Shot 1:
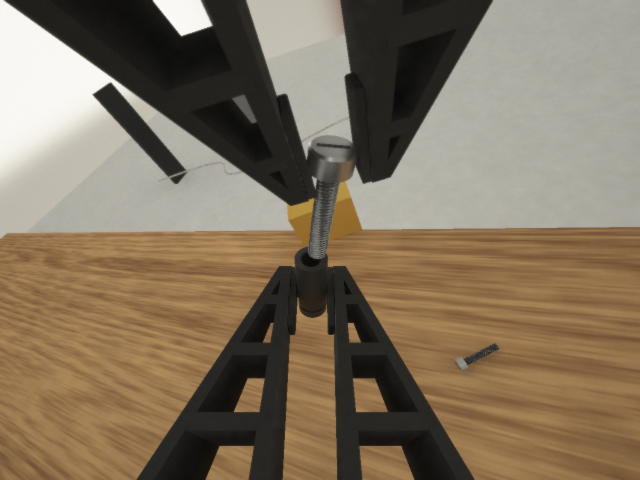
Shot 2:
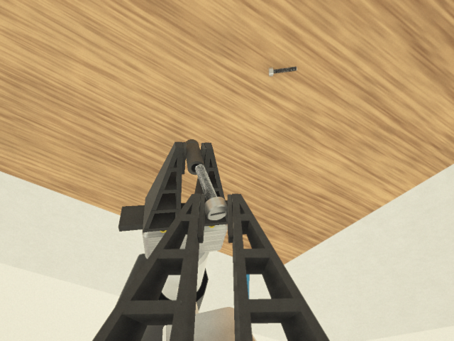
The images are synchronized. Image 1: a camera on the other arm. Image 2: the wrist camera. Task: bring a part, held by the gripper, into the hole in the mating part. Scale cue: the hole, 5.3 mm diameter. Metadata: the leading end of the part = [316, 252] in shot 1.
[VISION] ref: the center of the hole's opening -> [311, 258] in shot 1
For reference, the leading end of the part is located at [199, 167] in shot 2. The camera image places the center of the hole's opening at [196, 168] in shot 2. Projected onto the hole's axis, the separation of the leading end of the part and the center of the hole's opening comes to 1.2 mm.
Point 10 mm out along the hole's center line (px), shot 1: [310, 230]
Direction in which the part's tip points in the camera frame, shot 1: [-0.11, 0.68, 0.72]
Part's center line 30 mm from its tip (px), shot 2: [217, 212]
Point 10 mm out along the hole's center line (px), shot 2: [198, 180]
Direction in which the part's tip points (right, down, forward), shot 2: [-0.34, -0.62, 0.70]
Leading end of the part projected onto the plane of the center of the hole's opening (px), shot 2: [199, 166]
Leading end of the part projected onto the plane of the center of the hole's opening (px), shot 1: [316, 255]

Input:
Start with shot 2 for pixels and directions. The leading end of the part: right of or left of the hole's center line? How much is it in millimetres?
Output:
Right, 1.7 mm

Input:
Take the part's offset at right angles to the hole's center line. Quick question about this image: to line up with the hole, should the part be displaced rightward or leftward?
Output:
It should be displaced leftward.

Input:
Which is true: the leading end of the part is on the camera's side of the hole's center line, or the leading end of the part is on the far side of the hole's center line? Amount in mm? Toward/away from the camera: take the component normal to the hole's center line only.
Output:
Camera's side, 0.6 mm

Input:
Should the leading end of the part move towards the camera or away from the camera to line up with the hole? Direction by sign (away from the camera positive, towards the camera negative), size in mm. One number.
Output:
+0.6

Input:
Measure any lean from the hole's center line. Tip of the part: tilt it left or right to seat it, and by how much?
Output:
Right by 6°

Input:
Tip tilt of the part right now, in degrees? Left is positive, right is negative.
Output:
+6°
